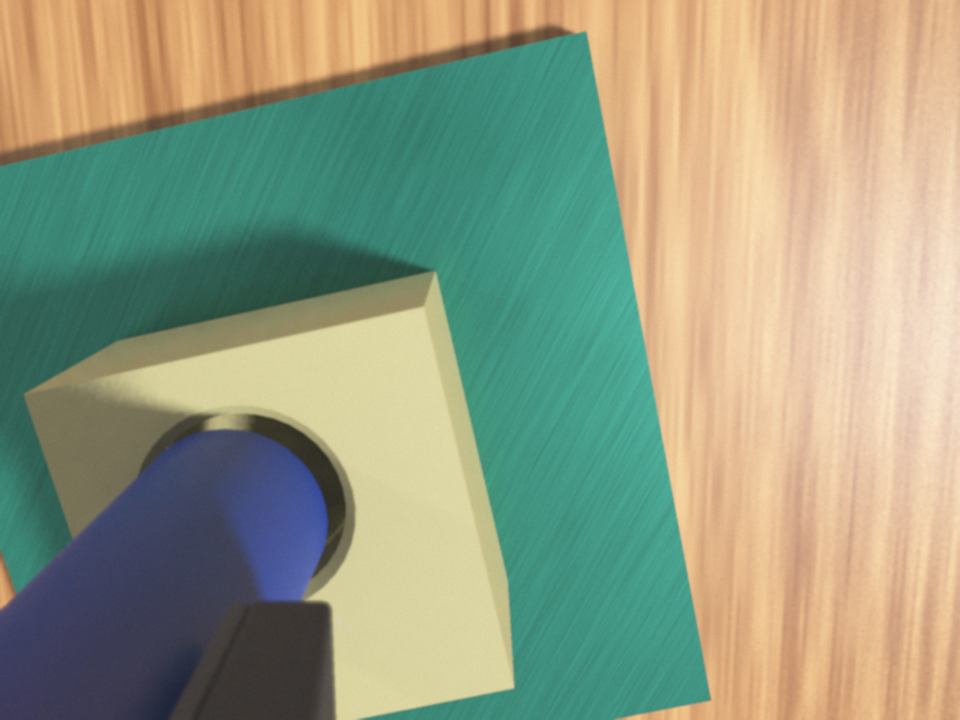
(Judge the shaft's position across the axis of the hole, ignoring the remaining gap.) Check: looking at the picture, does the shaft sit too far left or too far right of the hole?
Too far left

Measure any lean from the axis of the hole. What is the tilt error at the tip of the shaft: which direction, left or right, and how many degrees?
Right, 2°

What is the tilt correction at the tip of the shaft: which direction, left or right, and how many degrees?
Left, 2°
